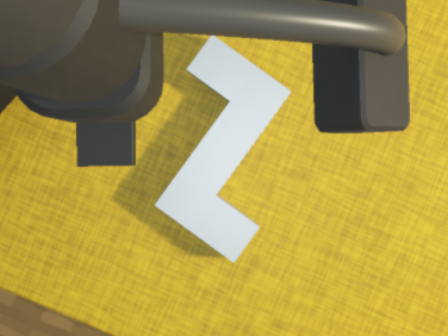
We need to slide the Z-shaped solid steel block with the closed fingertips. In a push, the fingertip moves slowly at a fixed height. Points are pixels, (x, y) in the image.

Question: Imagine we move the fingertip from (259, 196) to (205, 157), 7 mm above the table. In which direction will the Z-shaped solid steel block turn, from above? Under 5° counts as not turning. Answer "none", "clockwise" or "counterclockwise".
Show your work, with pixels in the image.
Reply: In the image, it goes mostly left.
The center of mass is at (223, 148).
The push's line passes below the center of mass.
Pushing left, below the center of mass, turns it clockwise.
Answer: clockwise
